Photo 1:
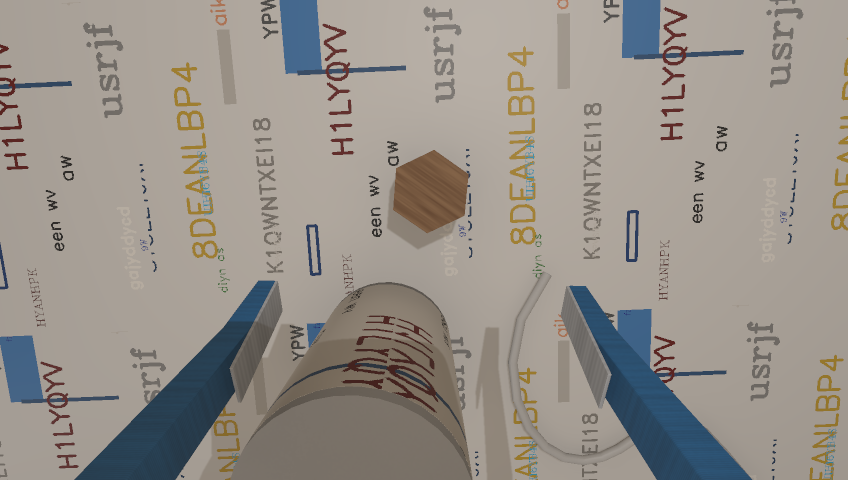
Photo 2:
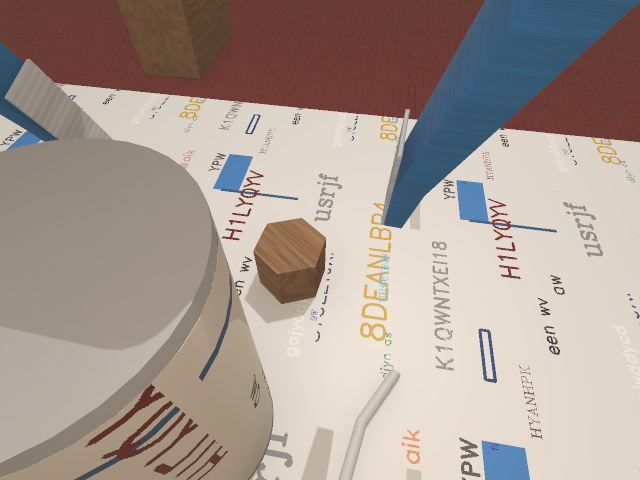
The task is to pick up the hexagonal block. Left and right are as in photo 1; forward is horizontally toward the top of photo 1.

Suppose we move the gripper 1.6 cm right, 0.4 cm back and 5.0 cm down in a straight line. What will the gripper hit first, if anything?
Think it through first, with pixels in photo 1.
Path of the gripper's tip: (421, 298) to (461, 274)
Height above the table: 9.6 cm to 4.6 cm
After 3.1 cm, a finger hits the can at (259, 431).
Answer: The can
